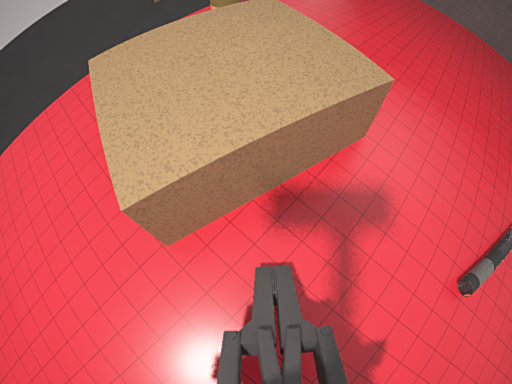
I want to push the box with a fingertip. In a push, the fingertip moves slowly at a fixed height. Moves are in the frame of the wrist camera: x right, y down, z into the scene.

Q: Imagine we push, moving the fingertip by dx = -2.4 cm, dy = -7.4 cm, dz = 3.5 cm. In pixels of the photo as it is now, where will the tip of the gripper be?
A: [236, 157]

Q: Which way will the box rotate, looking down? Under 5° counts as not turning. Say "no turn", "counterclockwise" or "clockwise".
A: no turn
